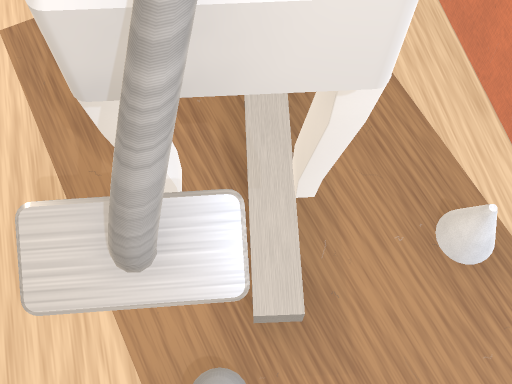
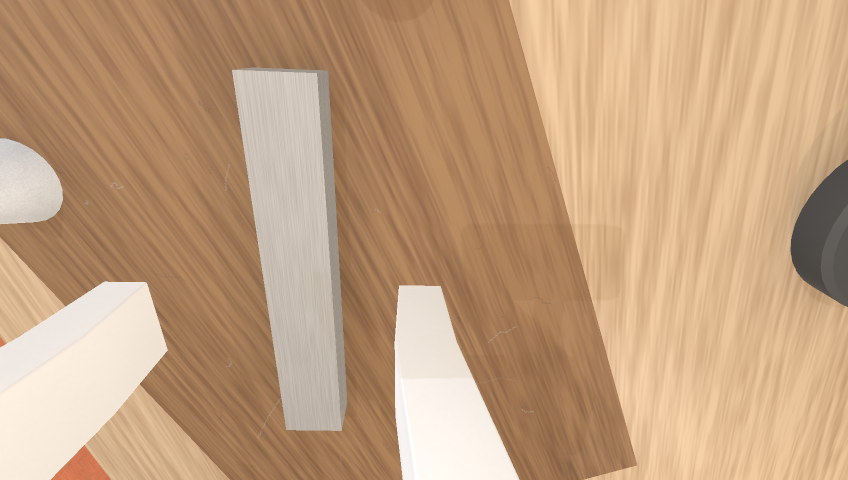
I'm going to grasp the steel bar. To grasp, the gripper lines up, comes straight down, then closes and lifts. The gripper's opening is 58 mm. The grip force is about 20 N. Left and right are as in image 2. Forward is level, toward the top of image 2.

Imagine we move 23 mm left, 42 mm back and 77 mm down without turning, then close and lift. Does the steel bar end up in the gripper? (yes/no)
no

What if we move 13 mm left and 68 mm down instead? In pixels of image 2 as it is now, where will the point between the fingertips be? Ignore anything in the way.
(299, 215)

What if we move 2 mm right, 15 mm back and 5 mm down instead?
(299, 354)
